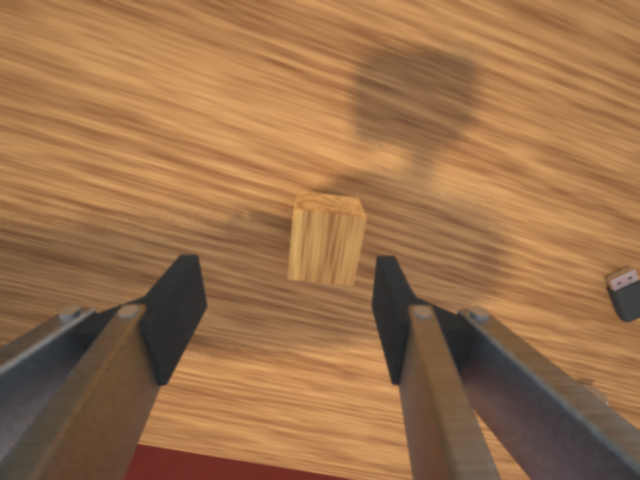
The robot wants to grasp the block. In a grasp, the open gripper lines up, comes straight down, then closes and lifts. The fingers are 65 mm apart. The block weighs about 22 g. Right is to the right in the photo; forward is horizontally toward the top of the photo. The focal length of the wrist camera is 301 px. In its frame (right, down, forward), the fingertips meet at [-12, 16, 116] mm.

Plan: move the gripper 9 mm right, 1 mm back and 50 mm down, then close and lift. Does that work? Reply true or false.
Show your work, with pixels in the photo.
Open fingertips: [253, 230] and [375, 231]
Their height above the table: 10 mm
Way in: clear.
The fingers overlap it by 21 mm from their tips.
Width at the pads: 33 mm
Once gripped, the pads press on it head-on.
Weight: about 22 g
Center of mass: [324, 236], 1 mm horizontally from the middle of where it's gripped
The pads can hold that.
Answer: true
